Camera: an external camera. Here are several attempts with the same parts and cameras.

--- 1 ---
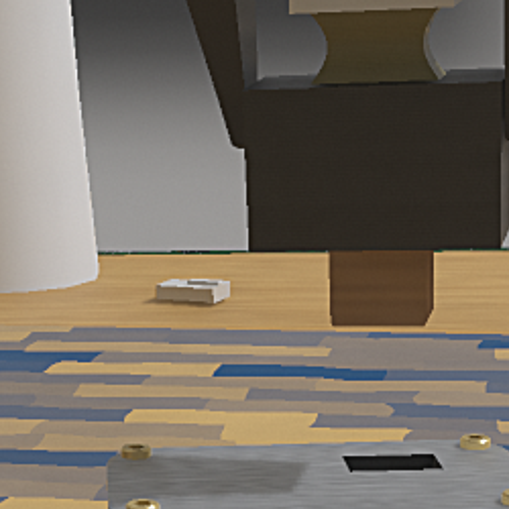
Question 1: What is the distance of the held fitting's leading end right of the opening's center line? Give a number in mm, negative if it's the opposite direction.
-2.3
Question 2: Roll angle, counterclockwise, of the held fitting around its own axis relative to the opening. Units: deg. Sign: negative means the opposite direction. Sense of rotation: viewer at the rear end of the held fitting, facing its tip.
-16.7
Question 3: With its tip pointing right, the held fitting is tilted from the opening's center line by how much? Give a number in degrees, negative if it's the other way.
2.3
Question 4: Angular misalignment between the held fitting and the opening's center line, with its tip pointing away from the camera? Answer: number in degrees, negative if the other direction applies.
2.1
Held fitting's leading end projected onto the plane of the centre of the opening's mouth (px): [379, 467]

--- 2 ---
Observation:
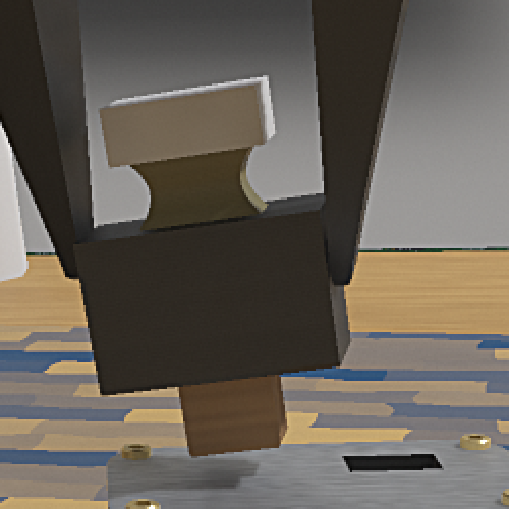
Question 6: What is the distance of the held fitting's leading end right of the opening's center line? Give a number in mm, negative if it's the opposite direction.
-27.1
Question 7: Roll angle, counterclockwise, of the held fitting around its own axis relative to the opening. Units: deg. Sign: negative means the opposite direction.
-13.1
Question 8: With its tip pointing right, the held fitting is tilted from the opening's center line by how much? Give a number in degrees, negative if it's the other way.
8.5
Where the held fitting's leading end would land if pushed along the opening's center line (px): [239, 468]
